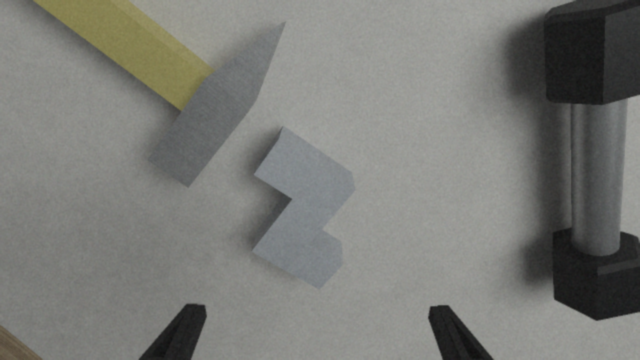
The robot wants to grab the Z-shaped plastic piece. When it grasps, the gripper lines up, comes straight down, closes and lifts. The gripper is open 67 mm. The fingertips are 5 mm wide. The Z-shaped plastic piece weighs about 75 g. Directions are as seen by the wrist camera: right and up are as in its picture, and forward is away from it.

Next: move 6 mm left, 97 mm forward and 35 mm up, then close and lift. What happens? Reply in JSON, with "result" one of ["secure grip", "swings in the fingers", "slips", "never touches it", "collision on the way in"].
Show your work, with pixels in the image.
Open fingertips: (248, 187) and (366, 188)
Their height above the table: 27 mm
Way in: clear.
Between the pads: nothing. They close 2 mm short of it.
Answer: {"result": "never touches it"}

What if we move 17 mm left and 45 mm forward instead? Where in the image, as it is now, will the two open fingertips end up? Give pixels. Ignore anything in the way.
(200, 271) and (357, 272)

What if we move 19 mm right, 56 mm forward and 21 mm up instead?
(287, 219) and (433, 220)

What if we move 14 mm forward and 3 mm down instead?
(219, 303) and (415, 304)

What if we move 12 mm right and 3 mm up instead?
(246, 299) and (468, 300)
